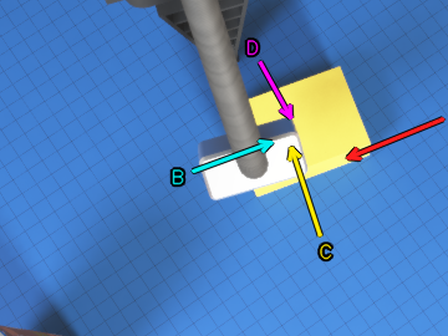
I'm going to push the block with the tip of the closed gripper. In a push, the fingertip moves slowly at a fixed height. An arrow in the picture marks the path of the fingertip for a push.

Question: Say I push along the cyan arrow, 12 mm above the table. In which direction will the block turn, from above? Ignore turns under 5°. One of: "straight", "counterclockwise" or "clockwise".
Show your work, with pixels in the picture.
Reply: The push goes from (193, 171) to (270, 142).
In the picture, it goes mostly right.
The center of mass is at (298, 132).
The push's line passes through the center of mass.
Pushing right, through the center of mass, slides it with almost no turn.
Answer: straight
